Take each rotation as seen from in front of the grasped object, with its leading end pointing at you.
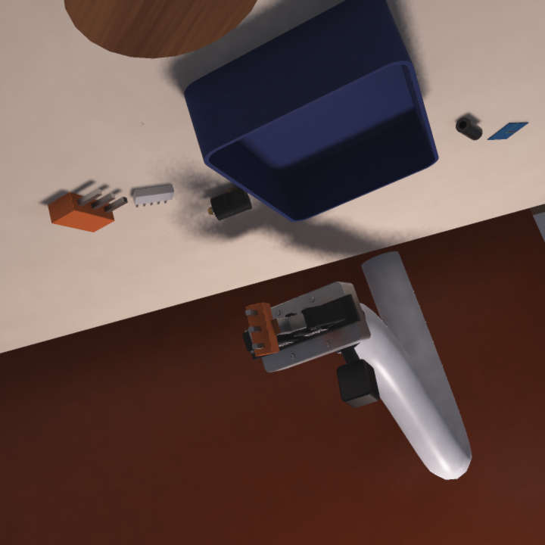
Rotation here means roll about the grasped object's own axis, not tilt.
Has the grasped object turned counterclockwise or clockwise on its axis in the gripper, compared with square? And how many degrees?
Clockwise, 7°
